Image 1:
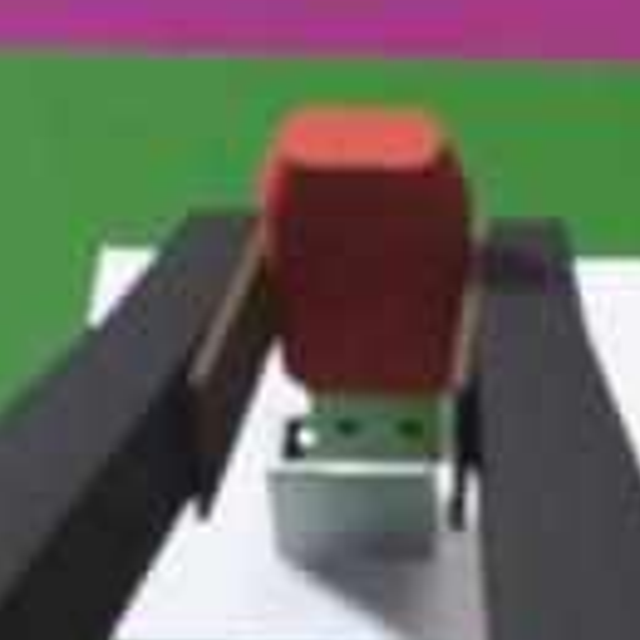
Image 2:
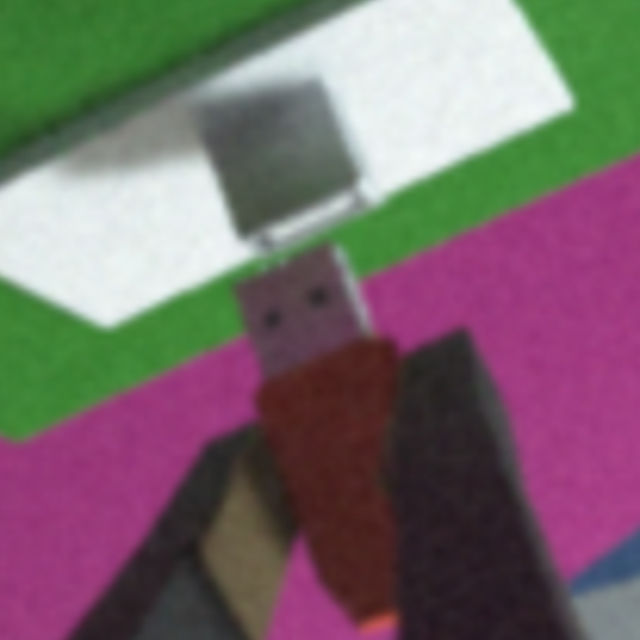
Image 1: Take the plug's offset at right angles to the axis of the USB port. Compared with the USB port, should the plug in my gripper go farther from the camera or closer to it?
It should go farther from the camera.

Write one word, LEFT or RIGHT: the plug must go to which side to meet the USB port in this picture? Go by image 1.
LEFT

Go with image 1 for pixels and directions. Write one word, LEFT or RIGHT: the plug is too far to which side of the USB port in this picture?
RIGHT
